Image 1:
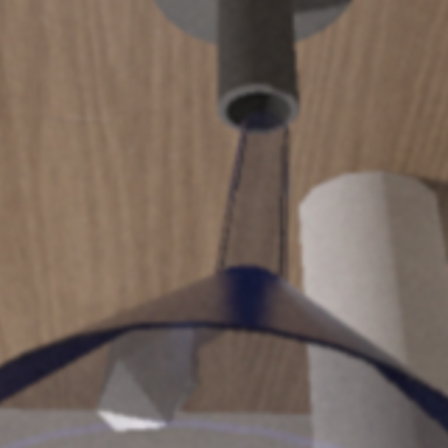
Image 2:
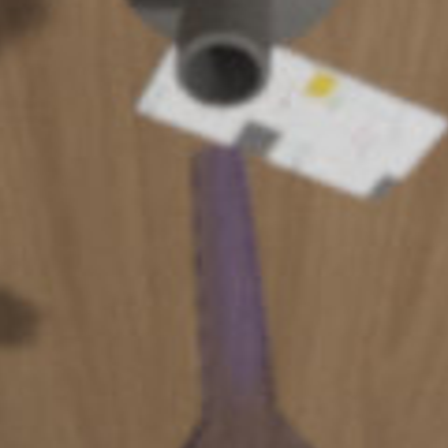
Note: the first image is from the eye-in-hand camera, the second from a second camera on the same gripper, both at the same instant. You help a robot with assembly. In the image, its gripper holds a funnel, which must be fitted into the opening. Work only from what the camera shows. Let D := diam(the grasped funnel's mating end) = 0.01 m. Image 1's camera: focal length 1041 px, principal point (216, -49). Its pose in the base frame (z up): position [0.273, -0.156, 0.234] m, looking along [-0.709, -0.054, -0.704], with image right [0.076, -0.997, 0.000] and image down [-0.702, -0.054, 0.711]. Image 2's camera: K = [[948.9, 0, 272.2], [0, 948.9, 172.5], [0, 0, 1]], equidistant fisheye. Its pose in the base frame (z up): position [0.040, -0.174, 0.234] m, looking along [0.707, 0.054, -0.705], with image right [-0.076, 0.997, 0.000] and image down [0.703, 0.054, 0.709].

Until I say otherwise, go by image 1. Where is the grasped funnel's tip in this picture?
(264, 133)
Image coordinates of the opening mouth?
(258, 111)
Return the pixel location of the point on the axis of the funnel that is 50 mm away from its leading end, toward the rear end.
(241, 375)
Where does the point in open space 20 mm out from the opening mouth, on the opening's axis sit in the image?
(262, 215)
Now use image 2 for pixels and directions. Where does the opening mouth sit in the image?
(222, 74)
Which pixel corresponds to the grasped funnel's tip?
(217, 156)
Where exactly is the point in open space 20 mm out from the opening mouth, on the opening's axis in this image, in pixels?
(216, 172)
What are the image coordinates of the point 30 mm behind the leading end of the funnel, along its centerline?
(235, 363)
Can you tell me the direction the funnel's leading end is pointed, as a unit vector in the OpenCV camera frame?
[-0.10, -0.91, 0.40]
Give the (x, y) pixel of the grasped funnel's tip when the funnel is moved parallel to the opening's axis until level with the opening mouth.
(220, 112)
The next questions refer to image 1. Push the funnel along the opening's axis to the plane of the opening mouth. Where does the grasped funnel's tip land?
(263, 85)
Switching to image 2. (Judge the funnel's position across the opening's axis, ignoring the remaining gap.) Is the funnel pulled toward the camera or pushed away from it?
pushed
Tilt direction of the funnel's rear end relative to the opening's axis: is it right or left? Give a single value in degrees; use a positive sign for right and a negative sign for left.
7
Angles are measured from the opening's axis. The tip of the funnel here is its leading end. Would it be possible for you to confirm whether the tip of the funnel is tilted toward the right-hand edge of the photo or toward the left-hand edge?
It is tilted toward the left-hand edge.
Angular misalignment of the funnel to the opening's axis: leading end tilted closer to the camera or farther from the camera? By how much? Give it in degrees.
Closer, 21°
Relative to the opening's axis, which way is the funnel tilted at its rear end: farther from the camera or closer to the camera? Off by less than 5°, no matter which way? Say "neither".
Farther
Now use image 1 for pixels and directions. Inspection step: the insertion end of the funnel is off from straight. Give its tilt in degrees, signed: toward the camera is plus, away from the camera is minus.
-21°
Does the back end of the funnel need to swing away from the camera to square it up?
Yes
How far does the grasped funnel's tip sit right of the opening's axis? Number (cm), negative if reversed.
0.1
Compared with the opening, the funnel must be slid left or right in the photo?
Left
